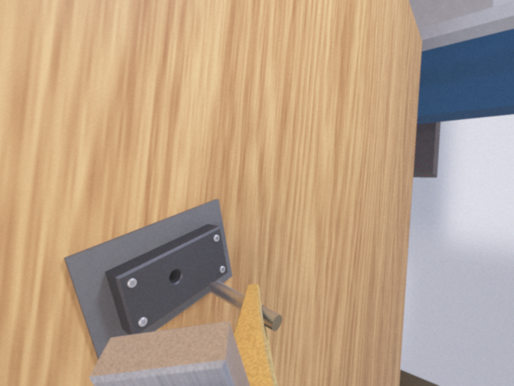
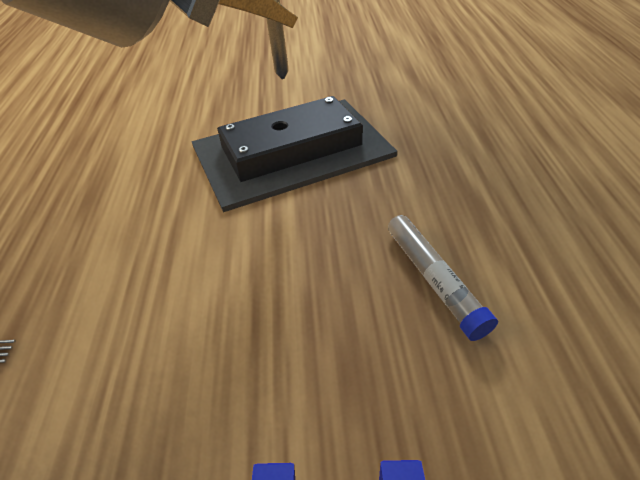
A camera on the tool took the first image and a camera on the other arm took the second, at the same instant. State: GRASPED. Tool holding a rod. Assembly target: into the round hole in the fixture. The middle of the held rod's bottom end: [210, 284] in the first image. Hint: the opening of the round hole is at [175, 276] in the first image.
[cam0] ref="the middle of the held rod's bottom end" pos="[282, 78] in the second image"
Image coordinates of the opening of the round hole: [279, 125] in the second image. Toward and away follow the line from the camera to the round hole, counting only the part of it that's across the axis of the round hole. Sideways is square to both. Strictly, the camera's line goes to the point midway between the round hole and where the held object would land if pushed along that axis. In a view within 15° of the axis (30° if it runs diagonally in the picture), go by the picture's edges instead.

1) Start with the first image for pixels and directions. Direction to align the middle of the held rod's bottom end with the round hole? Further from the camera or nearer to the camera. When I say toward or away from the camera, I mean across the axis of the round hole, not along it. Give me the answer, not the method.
nearer

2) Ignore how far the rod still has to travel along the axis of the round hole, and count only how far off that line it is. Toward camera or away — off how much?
3.0 mm away from the camera.

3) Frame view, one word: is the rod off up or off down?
up

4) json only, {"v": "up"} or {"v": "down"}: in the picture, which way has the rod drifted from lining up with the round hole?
{"v": "up"}

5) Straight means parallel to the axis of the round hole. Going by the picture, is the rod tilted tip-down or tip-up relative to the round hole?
tip-up

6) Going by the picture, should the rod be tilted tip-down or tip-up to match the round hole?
tip-down
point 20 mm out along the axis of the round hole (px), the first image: [200, 286]
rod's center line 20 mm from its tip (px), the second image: [276, 34]
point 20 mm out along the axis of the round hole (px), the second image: [274, 86]
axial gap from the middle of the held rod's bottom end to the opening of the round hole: 23.1 mm
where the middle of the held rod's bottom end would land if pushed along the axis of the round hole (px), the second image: [287, 123]
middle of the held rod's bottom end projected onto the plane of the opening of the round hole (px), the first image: [182, 273]

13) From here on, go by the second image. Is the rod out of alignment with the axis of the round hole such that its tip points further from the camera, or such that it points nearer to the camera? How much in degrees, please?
further, 6°

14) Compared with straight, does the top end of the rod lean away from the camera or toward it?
toward
